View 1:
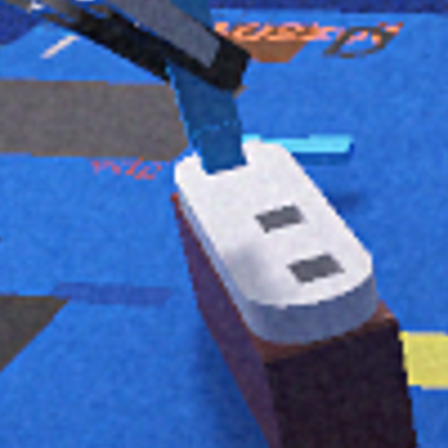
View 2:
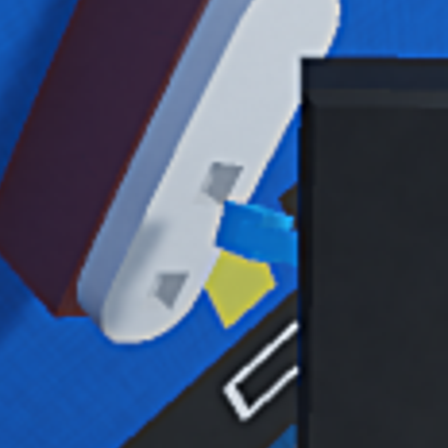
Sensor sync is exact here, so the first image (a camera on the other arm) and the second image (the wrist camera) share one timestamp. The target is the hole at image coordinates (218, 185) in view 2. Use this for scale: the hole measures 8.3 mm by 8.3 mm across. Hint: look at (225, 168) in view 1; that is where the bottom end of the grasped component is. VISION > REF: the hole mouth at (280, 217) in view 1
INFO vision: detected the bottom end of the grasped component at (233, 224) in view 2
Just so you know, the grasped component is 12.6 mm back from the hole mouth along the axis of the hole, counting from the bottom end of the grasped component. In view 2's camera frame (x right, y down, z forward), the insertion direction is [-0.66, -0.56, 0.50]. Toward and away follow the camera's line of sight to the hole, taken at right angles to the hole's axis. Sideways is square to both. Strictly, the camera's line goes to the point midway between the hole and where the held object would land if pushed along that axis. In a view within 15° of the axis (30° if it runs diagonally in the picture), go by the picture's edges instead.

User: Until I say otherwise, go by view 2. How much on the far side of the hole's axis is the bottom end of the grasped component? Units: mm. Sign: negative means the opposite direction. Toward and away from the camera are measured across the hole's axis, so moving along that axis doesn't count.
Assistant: -7.4

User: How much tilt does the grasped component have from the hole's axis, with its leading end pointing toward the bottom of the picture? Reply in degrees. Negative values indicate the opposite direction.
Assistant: 15
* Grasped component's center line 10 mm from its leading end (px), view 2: (282, 243)
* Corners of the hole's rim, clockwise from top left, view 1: (253, 214), (295, 203), (308, 221), (265, 232)

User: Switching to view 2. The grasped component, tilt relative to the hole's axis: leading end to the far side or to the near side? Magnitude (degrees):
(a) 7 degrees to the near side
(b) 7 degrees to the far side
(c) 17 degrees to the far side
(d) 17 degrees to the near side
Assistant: b

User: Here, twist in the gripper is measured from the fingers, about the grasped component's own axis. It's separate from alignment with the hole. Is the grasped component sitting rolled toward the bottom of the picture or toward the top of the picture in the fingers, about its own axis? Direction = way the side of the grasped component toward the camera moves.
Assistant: Up
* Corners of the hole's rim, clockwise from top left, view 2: (212, 161), (244, 166), (223, 207), (191, 204)
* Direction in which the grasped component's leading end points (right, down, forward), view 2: [-0.76, -0.30, 0.58]
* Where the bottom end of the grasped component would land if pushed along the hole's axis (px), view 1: (238, 229)
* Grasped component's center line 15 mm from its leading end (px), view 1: (202, 86)

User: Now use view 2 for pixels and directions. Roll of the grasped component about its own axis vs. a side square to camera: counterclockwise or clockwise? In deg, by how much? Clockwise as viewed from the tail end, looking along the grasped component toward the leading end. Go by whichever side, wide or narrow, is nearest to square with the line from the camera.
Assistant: Hard to tell from this view: probably between 1 degree counterclockwise and 37 degrees counterclockwise. A closer look or another angle would help.
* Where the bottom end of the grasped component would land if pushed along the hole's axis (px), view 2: (184, 183)
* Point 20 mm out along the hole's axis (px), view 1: (261, 120)

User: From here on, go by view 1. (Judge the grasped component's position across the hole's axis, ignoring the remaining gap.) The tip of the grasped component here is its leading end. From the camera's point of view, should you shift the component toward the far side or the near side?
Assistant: The far side

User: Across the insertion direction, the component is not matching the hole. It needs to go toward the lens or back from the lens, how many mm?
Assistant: Back from the lens, 1.8 mm.

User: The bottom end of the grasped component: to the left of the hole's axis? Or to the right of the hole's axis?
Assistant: Left

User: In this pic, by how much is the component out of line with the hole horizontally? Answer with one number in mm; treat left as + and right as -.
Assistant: +7.9 mm
